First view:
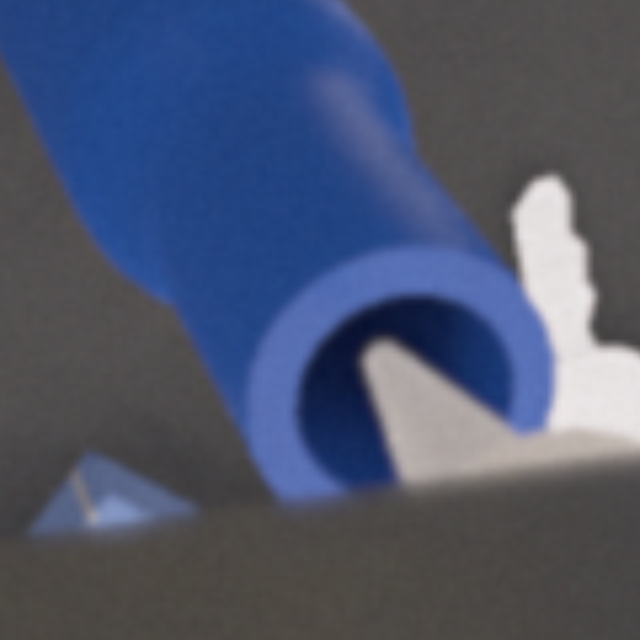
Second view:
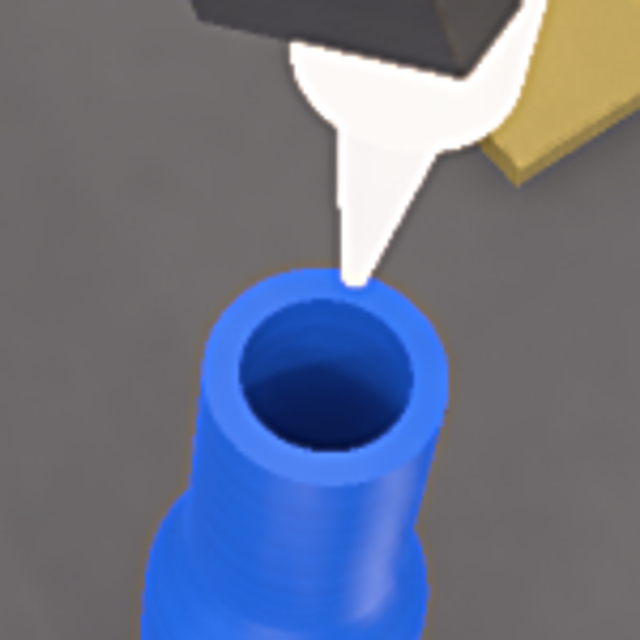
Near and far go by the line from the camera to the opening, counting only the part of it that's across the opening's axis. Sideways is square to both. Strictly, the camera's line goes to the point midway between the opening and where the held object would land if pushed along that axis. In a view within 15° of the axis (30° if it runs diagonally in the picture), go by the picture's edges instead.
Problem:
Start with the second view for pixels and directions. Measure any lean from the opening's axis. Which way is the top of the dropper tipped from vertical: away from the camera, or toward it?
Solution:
away

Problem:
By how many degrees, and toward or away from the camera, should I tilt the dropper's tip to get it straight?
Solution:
4 degrees, away from the camera.

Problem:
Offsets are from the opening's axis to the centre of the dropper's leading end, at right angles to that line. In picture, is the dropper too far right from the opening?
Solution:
Yes

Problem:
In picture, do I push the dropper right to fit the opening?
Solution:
No

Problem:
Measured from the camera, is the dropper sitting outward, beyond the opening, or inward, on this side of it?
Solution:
Outward

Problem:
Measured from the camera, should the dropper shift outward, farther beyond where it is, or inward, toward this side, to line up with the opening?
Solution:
Inward

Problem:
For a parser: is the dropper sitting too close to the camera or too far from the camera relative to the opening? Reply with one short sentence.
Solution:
It is too far from the camera.

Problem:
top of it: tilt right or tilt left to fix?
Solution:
left
